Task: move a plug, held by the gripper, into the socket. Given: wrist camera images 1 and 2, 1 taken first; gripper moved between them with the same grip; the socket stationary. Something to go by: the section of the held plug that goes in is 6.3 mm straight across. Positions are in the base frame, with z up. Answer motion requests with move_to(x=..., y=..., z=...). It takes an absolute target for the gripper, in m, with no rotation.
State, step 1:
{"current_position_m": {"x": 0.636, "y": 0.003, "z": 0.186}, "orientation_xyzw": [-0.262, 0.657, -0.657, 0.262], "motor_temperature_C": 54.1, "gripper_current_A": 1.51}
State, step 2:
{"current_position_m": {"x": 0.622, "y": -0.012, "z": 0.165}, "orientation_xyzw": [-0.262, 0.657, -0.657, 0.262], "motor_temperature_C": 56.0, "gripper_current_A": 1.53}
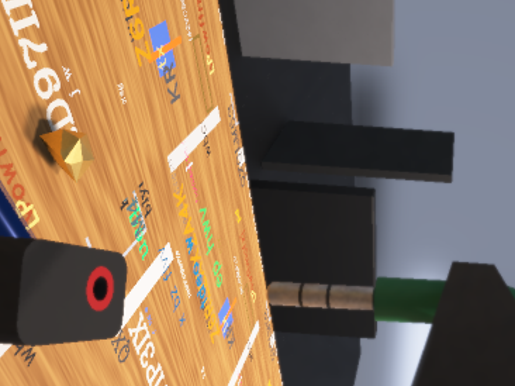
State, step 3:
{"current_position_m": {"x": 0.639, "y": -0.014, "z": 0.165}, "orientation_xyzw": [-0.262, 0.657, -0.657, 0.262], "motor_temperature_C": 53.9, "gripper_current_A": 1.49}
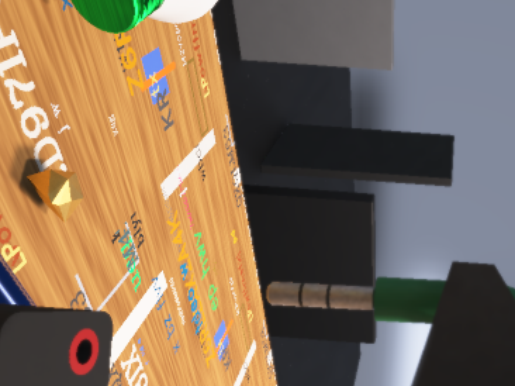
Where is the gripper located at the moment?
{"x": 0.639, "y": -0.014, "z": 0.165}

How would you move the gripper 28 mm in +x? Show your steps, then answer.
Now at {"x": 0.639, "y": -0.014, "z": 0.165}
Move by {"x": 0.028, "y": 0.000, "z": 0.000}
x: 0.639 + 0.028 = 0.667
y: -0.014 + 0.000 = -0.014
z: 0.165 + 0.000 = 0.165
Answer: move_to(x=0.667, y=-0.014, z=0.165)
